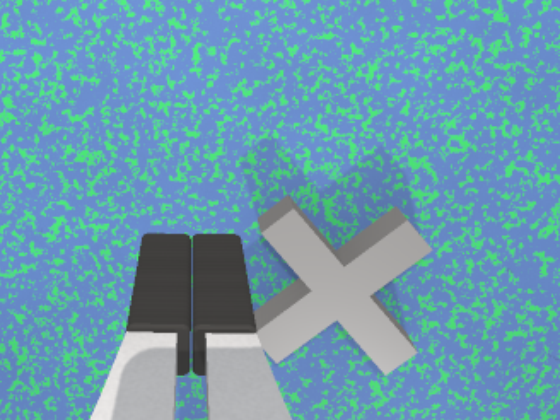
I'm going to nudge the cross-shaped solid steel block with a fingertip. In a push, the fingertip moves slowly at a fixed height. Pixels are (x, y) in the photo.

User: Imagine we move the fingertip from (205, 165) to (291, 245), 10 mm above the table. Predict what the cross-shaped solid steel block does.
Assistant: It slides along with almost no turn.
